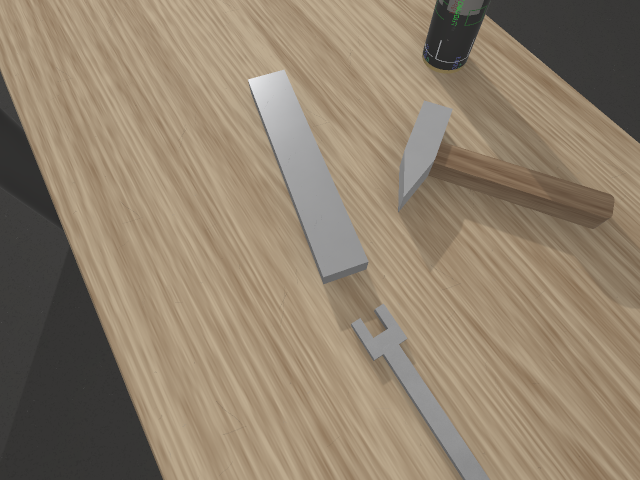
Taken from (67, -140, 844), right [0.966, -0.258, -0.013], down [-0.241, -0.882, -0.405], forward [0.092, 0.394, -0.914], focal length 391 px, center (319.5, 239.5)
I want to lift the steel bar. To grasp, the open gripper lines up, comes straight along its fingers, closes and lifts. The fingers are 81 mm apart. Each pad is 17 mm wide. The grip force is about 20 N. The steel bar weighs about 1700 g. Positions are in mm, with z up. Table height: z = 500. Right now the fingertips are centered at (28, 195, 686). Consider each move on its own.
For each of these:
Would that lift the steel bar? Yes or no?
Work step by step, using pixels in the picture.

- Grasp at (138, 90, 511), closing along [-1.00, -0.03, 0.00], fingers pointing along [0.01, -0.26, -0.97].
Open fingertips: (296, 167) and (371, 148)
Their height above the table: 11 mm
Way in: a finger hits the steel bar at (282, 155).
Answer: No

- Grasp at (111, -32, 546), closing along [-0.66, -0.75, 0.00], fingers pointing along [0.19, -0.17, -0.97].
Open fingertips: (321, 302) and (363, 218)
Their height above the table: 46 mm
Way in: clear.
Between the pads: nothing. They close 24 mm short of it.
Answer: No
